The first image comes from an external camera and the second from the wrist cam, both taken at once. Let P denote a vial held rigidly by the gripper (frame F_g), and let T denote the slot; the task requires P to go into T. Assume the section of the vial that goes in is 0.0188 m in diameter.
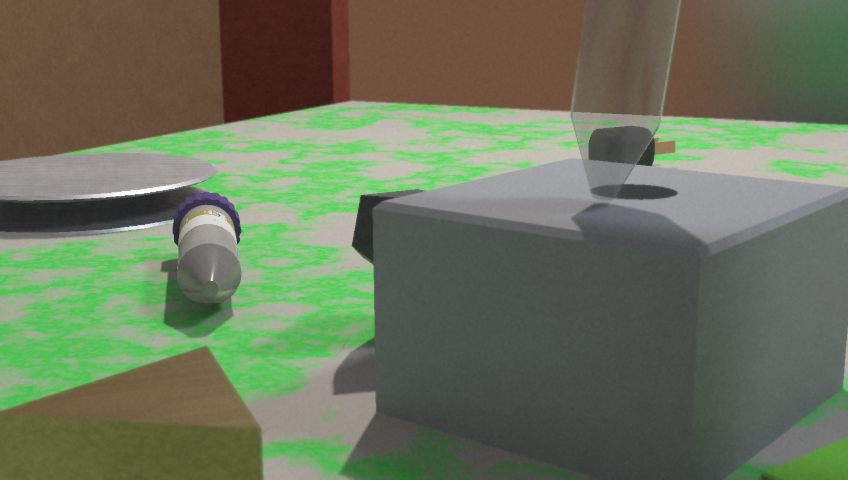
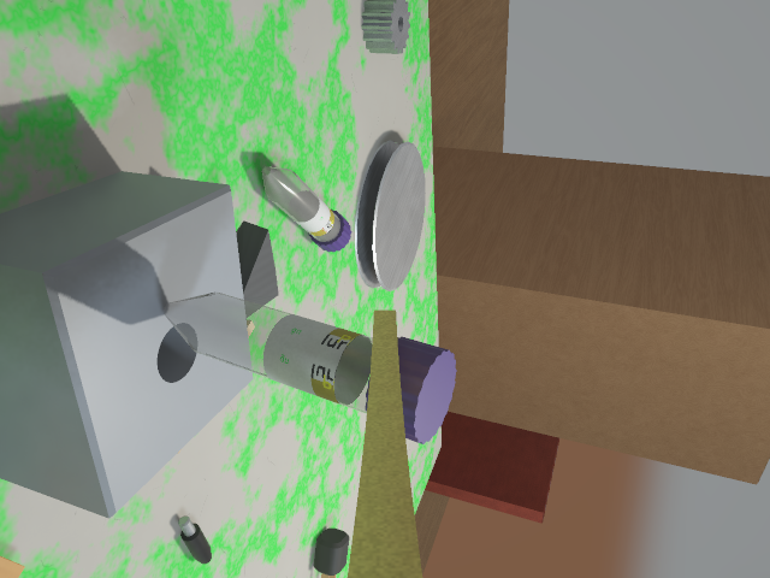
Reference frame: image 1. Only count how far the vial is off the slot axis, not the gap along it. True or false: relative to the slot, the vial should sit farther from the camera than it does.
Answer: True
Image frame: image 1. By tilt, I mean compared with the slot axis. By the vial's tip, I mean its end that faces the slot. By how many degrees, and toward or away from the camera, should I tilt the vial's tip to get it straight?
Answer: 4.1 degrees, toward the camera.
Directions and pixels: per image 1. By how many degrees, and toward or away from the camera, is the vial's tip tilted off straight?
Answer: 4.1 degrees, away from the camera.
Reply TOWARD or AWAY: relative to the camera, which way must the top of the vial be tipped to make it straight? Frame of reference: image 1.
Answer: AWAY
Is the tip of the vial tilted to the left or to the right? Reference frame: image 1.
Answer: The tip is tilted to the left.
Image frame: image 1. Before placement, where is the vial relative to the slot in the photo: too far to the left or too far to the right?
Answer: It's too far to the left.
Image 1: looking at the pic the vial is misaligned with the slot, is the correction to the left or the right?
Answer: to the right
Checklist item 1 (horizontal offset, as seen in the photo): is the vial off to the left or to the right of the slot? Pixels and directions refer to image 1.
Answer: Left
